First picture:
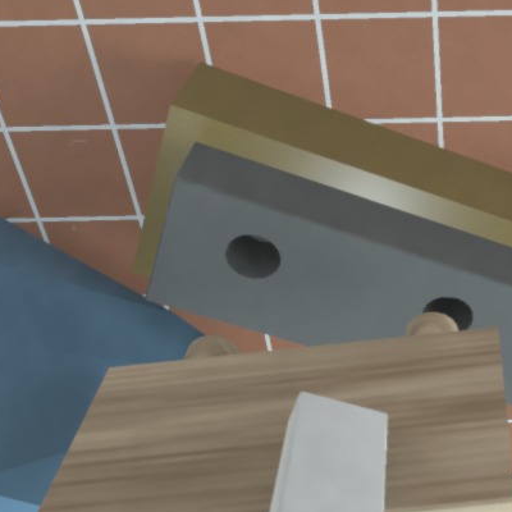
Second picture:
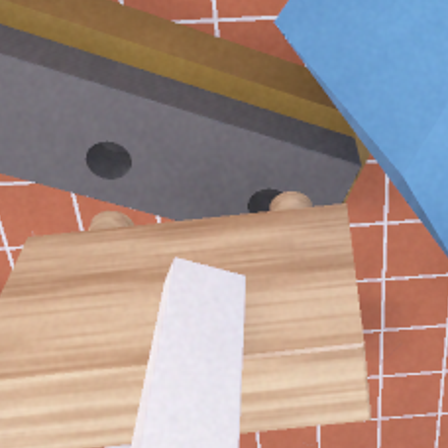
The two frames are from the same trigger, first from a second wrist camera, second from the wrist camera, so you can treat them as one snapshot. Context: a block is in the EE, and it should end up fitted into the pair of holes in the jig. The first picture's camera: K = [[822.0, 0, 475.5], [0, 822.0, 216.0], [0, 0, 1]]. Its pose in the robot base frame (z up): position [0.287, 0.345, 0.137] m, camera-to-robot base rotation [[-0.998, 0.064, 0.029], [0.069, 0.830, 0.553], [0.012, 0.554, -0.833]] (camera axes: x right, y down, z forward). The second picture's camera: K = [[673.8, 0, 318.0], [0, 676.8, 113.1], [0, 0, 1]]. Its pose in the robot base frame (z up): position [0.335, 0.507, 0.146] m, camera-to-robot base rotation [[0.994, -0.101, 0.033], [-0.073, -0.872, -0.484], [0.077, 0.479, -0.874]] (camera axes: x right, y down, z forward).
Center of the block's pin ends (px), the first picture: (323, 342)
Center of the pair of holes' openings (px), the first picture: (352, 287)
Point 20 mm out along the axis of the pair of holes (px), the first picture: (337, 372)
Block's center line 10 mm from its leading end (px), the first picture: (315, 386)
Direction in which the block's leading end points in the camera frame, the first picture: [-0.04, -0.52, 0.85]
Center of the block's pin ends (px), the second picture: (202, 216)
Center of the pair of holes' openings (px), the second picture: (191, 184)
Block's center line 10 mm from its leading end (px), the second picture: (196, 252)
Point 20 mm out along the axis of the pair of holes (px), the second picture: (181, 247)
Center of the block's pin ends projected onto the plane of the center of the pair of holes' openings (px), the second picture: (206, 179)
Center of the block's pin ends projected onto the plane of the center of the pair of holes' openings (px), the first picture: (333, 292)

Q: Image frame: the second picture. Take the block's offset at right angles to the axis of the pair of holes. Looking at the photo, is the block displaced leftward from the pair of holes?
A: No

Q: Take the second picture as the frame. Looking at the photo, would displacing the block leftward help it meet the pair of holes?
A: Yes

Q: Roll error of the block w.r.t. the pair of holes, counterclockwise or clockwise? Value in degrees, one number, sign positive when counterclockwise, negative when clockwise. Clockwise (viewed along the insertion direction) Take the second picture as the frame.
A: 28

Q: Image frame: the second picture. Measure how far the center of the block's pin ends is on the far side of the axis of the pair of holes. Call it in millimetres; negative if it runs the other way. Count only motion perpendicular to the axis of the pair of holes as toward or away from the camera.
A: -2

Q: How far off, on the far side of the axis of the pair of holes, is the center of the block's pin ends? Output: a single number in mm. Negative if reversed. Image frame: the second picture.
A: -2

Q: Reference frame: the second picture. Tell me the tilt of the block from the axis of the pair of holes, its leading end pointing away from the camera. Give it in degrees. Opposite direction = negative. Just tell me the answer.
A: -3

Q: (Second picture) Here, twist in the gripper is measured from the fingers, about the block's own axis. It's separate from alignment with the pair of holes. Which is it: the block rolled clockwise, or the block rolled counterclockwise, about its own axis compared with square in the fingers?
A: Counterclockwise

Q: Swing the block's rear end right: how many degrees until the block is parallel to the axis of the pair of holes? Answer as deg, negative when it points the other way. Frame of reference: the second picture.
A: 1
